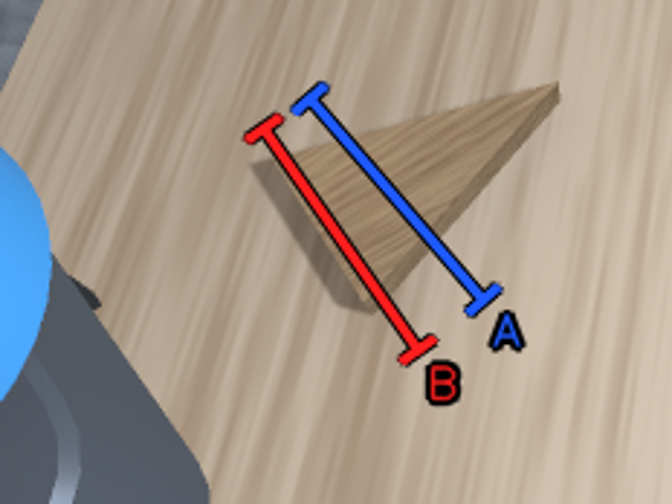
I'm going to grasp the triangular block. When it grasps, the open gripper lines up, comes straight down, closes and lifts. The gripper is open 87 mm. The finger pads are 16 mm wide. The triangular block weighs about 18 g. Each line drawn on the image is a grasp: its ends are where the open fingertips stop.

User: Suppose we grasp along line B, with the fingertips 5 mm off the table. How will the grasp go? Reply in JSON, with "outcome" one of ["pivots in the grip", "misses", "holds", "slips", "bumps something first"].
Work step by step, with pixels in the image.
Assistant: Open fingertips: (263, 128) and (418, 350)
Way in: clear.
The fingers overlap it by 8 mm from their tips.
Width at the pads: 53 mm
Once gripped, the pads press on it head-on.
Weight: about 18 g
Center of mass: (405, 185), 24 mm horizontally from the middle of where it's gripped
The pads can hold that.
Answer: {"outcome": "holds"}
